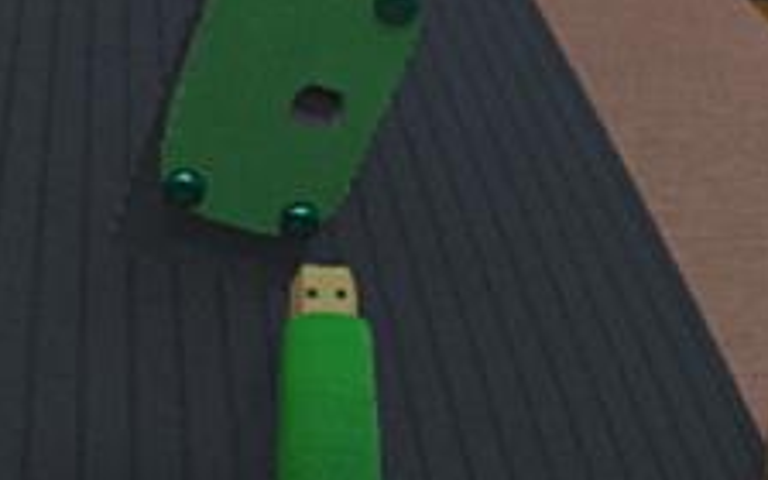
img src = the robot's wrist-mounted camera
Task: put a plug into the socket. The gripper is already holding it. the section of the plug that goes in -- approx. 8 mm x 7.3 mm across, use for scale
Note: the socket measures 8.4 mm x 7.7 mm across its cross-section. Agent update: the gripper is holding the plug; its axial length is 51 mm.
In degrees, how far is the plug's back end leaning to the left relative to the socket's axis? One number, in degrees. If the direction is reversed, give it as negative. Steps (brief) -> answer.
Tip at (323, 288)
30 mm back along its center line: (328, 459)
If it were straight, that would be at (321, 470)
The difference has a component of 6.3 px to the right
At about 9.33 px/mm, that's 6.3 / 9.33 = 0.7 mm
Its back end leans asin(0.7 / 30) = 1° that way, so its tip points to the left
So: -1
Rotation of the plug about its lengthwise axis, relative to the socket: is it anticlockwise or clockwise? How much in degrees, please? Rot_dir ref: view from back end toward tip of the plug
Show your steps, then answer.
Across its tip, its midline runs from (291, 287) to (354, 289)
Matched to the socket, that would run from (293, 280) to (352, 295)
So it's rolled about 16° anticlockwise
So: 16° anticlockwise
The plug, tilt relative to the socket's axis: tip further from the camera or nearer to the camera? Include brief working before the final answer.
Tip at (323, 288)
30 mm back along its center line: (328, 459)
If it were straight, that would be at (321, 470)
The difference has a component of 10.8 px nearer to the camera
At about 5.76 px/mm, that's 10.8 / 5.76 = 1.9 mm
Its back end leans asin(1.9 / 30) = 4° that way, so its tip points further from the camera
So: Further
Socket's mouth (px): (318, 107)
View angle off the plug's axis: 39°
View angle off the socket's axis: 34°
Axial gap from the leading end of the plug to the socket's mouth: 42.0 mm
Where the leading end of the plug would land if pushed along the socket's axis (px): (322, 106)
